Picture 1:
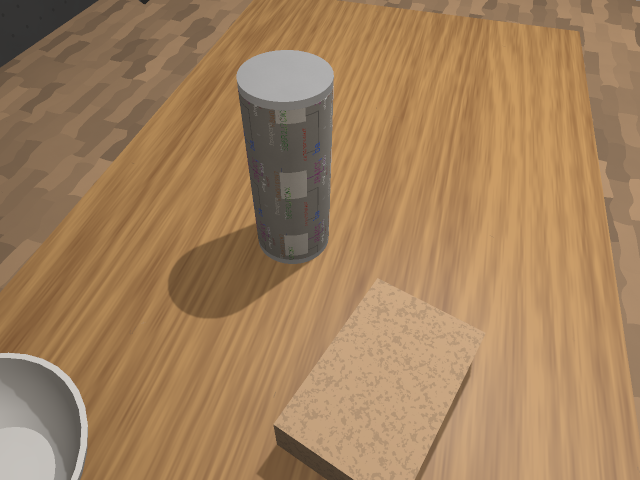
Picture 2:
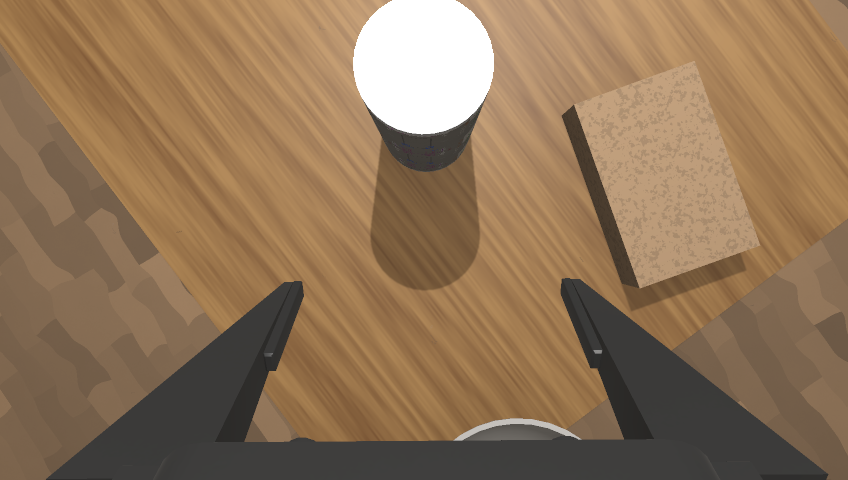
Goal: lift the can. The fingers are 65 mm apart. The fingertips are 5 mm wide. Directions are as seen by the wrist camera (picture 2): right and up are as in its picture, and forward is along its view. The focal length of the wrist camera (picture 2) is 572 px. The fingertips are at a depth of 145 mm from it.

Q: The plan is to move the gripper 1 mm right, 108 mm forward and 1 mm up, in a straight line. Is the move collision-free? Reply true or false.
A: true

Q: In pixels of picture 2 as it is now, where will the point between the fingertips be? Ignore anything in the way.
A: (431, 263)

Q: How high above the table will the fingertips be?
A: 98 mm
